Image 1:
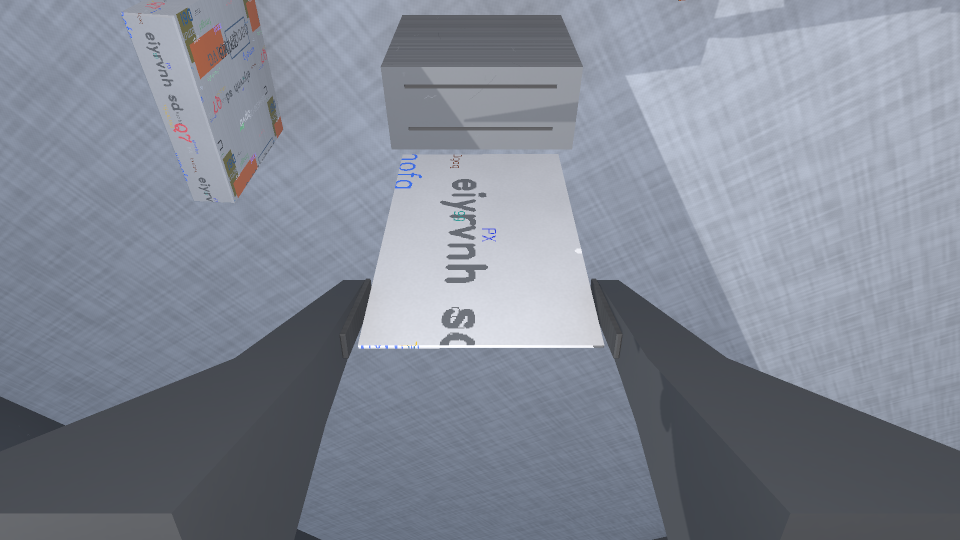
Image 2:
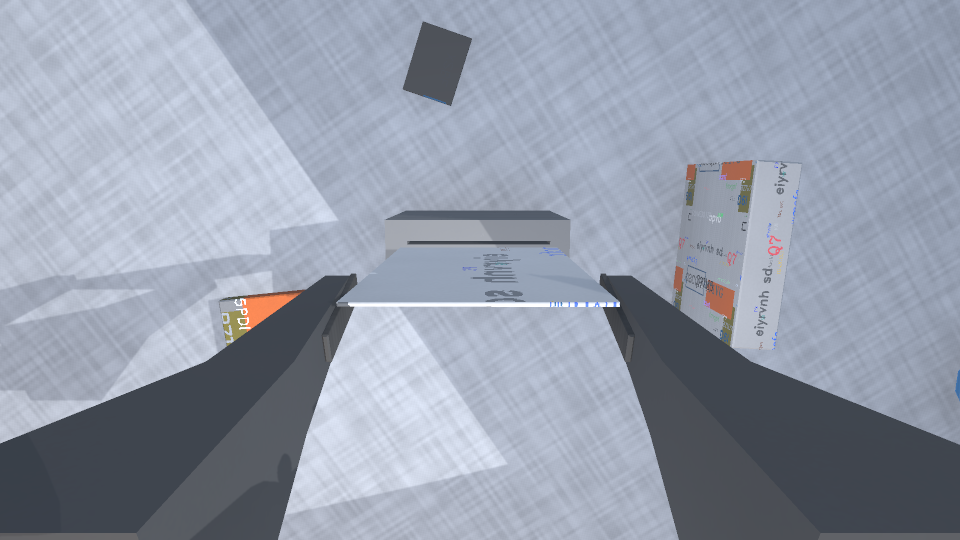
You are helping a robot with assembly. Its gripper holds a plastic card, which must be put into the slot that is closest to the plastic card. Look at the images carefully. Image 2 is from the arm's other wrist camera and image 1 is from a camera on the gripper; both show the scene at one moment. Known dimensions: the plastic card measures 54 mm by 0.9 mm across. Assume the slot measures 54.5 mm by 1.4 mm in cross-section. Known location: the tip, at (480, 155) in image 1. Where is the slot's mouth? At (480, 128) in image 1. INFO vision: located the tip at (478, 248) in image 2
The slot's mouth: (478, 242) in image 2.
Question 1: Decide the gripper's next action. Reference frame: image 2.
It's lined up and straight, so guide it straight in.
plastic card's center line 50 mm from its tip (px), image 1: (480, 244)
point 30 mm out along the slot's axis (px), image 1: (480, 169)
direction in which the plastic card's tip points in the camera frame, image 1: [0.00, -0.67, 0.74]
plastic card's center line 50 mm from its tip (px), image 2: (478, 272)
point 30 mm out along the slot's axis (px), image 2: (478, 253)
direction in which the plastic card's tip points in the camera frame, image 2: [0.00, -0.16, 0.99]
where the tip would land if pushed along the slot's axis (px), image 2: (478, 242)
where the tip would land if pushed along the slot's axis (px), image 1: (480, 129)
